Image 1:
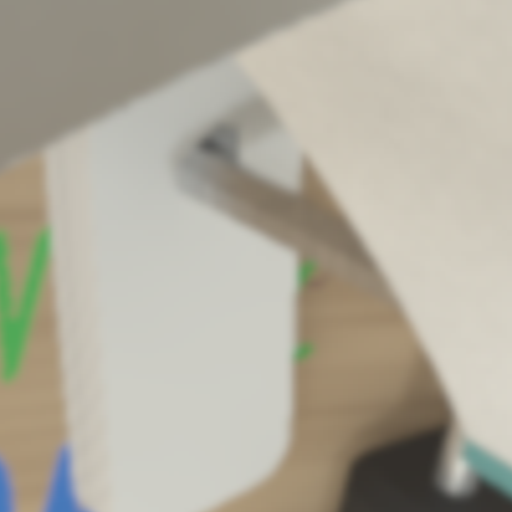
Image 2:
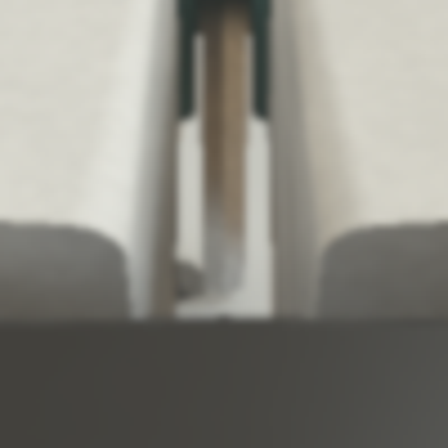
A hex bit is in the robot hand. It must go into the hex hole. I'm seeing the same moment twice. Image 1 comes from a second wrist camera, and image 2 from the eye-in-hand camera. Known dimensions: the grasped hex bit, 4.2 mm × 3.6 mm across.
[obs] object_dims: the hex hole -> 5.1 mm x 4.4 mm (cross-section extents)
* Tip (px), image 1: [192, 168]
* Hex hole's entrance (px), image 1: [219, 151]
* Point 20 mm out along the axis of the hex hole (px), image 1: [394, 260]
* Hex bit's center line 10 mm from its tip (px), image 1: [286, 217]
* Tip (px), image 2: [223, 279]
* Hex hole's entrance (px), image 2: [181, 280]
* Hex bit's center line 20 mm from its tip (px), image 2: [223, 138]
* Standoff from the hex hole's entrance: 1 mm
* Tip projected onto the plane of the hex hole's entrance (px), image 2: [222, 287]
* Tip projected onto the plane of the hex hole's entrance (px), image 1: [181, 161]

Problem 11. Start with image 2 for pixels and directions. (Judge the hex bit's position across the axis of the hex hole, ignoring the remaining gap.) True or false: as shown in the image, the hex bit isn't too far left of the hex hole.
True

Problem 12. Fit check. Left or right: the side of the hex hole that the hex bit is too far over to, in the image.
Right

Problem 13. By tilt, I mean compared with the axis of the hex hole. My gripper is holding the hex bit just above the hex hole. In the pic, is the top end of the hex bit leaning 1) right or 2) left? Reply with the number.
2

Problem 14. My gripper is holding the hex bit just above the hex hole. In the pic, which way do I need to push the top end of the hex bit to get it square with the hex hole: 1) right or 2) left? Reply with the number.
1

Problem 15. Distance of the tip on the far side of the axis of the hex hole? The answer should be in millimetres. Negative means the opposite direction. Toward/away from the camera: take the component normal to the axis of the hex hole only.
0

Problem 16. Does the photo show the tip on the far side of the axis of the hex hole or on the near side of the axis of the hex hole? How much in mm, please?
0 mm

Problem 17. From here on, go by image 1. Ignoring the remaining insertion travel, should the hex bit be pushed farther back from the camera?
Yes.

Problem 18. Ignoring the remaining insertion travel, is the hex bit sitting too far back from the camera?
No.
